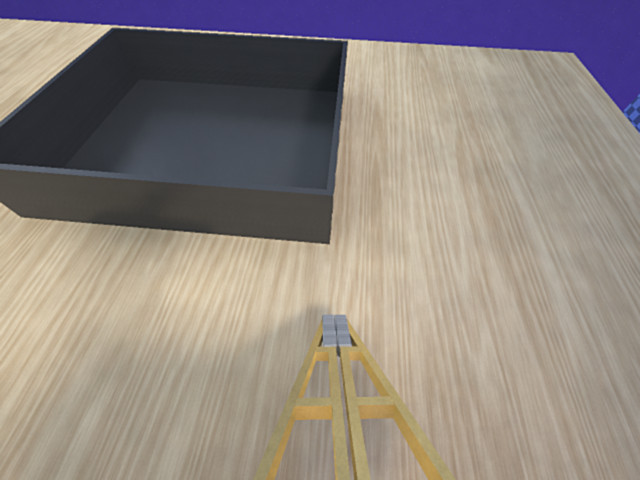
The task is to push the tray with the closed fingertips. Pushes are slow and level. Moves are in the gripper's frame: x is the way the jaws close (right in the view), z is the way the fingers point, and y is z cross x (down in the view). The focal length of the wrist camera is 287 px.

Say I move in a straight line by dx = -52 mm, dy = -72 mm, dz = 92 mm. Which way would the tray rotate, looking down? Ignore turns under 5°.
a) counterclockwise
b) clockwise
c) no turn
a

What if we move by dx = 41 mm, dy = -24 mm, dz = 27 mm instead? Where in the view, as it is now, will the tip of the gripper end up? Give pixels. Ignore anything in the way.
[399, 257]

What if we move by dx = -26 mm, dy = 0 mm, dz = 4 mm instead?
[285, 315]

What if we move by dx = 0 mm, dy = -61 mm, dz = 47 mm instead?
[330, 190]

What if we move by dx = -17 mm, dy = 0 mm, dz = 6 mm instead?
[301, 314]
